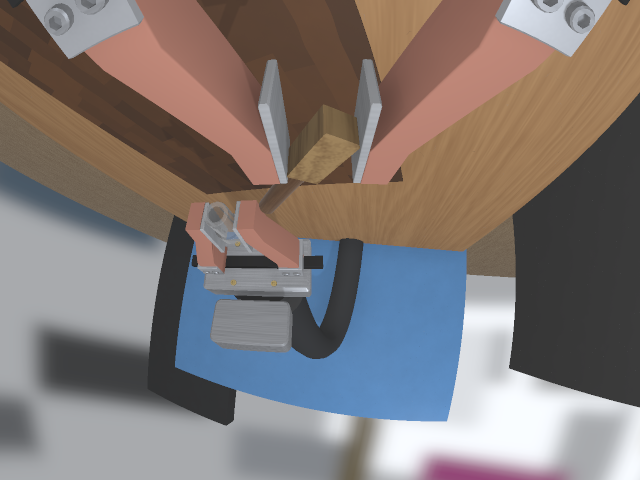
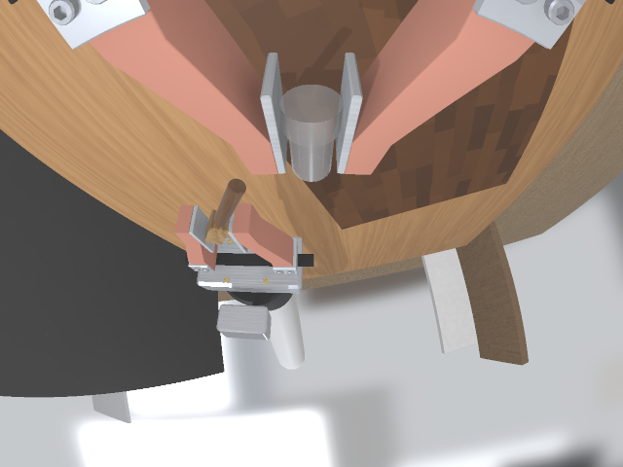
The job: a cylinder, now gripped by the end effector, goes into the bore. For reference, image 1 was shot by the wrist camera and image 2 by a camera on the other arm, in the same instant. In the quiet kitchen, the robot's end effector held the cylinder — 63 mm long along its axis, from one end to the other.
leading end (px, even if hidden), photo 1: (266, 206)
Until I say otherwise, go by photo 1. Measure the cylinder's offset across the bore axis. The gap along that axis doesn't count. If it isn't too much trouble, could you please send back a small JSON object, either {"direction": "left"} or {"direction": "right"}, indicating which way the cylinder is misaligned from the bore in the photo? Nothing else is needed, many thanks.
{"direction": "right"}
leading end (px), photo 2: (237, 186)
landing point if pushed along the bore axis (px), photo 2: (230, 171)
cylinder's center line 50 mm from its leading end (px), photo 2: (217, 228)
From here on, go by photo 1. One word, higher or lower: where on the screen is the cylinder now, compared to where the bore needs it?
lower
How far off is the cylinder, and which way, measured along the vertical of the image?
1.2 mm toward the bottom
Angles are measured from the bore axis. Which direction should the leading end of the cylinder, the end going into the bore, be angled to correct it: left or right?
right
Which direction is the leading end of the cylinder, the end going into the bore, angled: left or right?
left
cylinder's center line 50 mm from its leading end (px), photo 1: (319, 148)
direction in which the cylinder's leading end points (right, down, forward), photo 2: [0.48, -0.32, -0.82]
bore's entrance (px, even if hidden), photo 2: (311, 166)
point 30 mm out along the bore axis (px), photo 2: (311, 205)
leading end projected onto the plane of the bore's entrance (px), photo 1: (270, 214)
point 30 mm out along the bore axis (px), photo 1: (190, 188)
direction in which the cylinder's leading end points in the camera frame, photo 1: [-0.48, 0.24, 0.84]
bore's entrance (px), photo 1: (215, 213)
